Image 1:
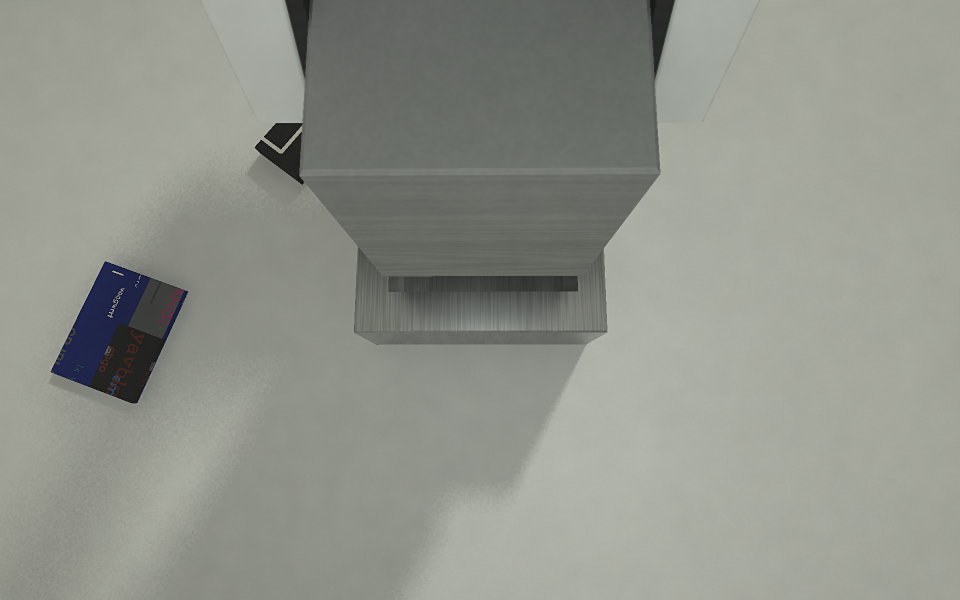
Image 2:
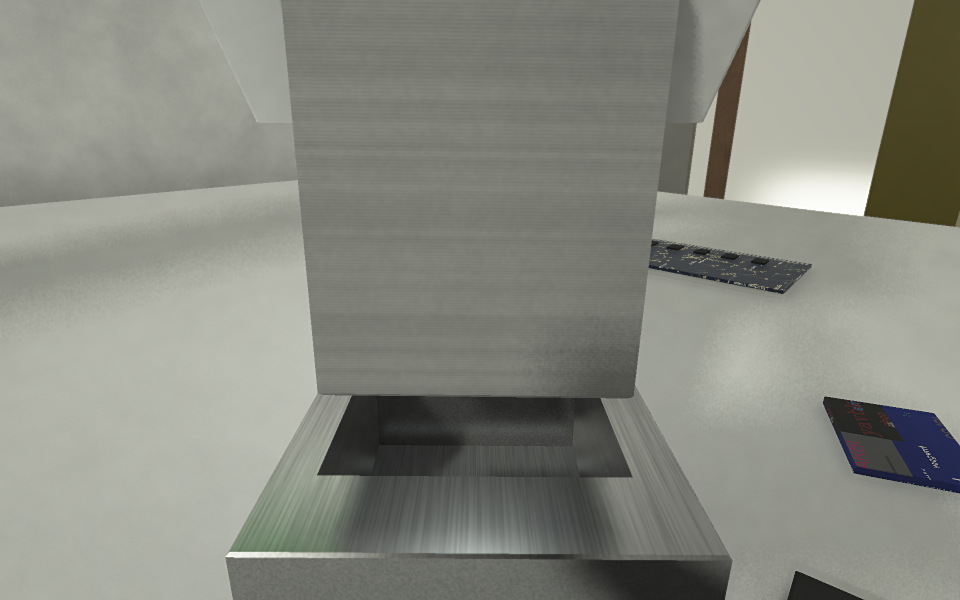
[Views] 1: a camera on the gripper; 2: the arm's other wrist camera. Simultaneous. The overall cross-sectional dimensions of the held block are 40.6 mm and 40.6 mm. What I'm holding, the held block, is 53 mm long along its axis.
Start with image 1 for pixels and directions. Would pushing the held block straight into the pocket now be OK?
Yes. It's lined up and straight, so push it straight in.

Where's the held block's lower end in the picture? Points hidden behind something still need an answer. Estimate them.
[482, 182]

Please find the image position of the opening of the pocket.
[482, 201]

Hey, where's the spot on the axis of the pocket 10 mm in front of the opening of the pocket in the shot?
[482, 184]

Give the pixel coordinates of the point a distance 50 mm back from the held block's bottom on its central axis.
[479, 24]

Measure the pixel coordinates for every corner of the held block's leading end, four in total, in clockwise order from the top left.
[391, 97], [573, 95], [579, 273], [386, 274]

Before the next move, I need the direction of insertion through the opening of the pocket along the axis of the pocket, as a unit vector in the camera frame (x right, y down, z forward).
[0.01, 0.18, 0.98]

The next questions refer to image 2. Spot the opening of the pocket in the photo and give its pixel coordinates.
[476, 398]

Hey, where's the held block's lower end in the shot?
[476, 337]

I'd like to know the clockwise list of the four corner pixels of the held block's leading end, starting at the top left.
[376, 296], [577, 299], [627, 398], [323, 395]

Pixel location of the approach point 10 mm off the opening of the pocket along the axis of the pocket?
[476, 344]

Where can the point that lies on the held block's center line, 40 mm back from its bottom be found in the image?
[479, 73]

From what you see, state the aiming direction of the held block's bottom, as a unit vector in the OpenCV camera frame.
[-0.01, 0.94, 0.33]

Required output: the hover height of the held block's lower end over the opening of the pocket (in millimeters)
11.2 mm

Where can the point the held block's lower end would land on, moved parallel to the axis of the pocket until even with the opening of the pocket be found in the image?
[476, 398]

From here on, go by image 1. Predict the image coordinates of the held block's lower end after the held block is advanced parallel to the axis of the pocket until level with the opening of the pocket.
[482, 201]

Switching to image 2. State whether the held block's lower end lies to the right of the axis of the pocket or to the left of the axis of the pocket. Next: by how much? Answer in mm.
0.0 mm
